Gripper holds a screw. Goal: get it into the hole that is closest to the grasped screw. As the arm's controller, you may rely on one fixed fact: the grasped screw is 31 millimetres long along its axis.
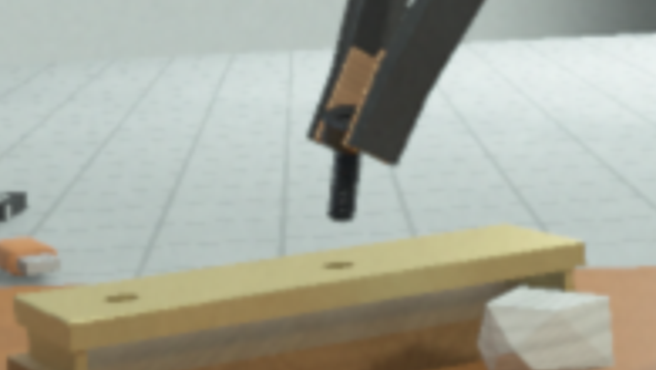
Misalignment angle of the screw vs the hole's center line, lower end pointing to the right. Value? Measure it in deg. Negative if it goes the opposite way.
-8

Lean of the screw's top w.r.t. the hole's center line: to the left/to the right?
right

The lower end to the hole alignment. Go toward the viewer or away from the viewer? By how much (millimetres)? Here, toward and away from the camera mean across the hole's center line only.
Hard to tell from this view: probably between 5.0 mm toward and 16.0 mm away. A closer look or another angle would help.

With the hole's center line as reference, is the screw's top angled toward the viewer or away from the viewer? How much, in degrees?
Unclear from this view: somewhere between 38° toward and 10° toward. I'd look again from closer, or from another side.

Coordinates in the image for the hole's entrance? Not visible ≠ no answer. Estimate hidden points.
(338, 265)

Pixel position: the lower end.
(340, 216)

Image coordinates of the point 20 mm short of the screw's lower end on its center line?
(348, 151)

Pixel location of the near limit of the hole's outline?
(338, 268)

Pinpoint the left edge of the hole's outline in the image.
(321, 266)

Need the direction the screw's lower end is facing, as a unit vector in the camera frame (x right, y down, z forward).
[-0.15, 0.89, 0.43]

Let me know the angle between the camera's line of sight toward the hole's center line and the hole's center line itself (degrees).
79

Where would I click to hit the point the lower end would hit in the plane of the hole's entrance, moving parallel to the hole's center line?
(343, 266)

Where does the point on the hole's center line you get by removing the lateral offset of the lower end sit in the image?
(335, 215)

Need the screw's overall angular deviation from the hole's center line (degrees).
21
